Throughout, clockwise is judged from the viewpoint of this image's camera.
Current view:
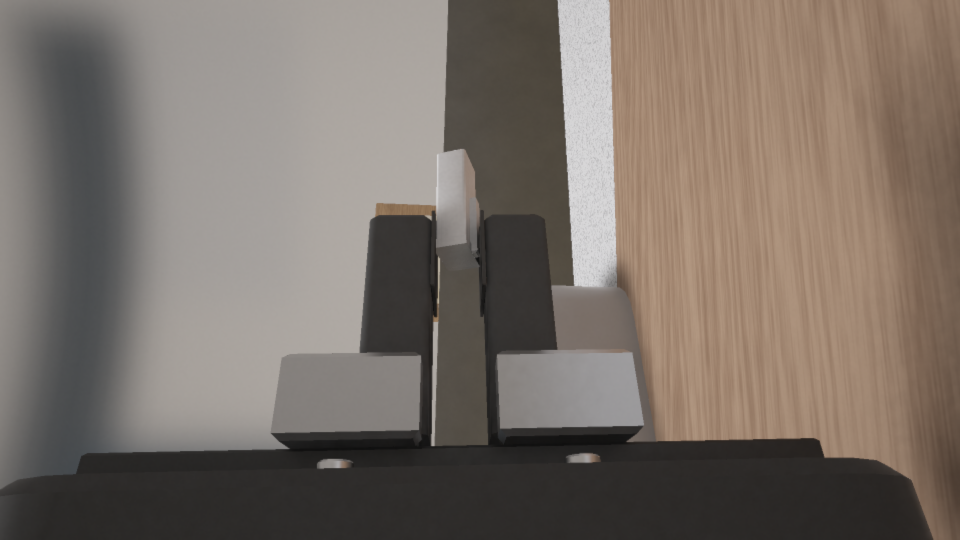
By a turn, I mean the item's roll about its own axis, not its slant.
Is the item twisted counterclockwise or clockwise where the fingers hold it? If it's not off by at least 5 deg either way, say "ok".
counterclockwise
